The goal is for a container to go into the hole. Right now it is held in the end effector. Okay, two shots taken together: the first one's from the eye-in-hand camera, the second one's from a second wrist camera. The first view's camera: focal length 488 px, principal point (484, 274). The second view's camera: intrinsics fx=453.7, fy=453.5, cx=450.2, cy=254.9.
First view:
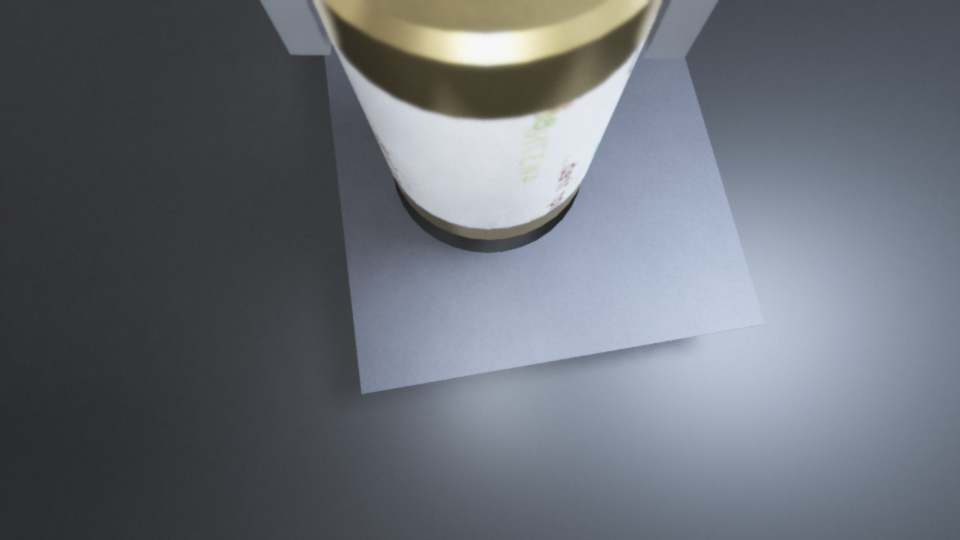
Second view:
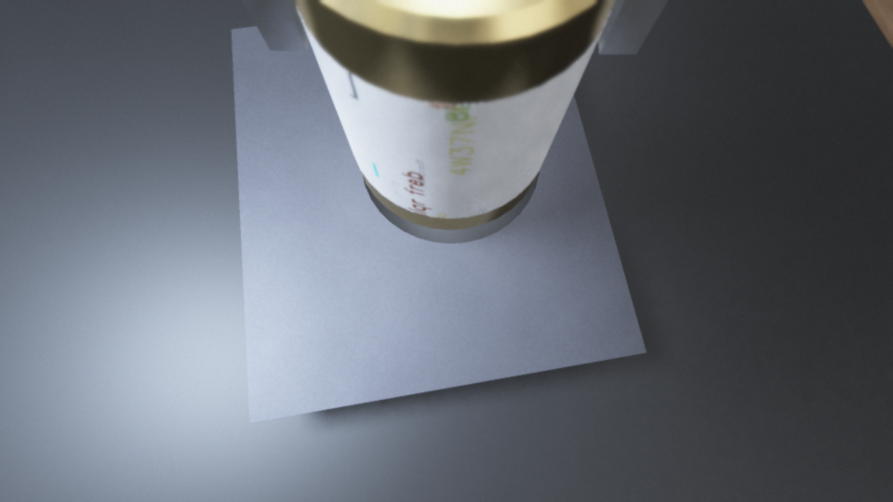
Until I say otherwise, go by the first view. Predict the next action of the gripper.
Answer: It's lined up and straight, so push it straight in.
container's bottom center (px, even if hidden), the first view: (489, 148)
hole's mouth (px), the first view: (487, 161)
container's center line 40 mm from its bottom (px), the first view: (488, 42)
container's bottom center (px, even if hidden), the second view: (449, 145)
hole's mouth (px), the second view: (450, 158)
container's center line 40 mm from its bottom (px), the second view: (452, 41)
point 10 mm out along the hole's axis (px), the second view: (451, 141)
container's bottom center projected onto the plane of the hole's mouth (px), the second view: (449, 158)
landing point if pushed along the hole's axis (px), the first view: (489, 161)
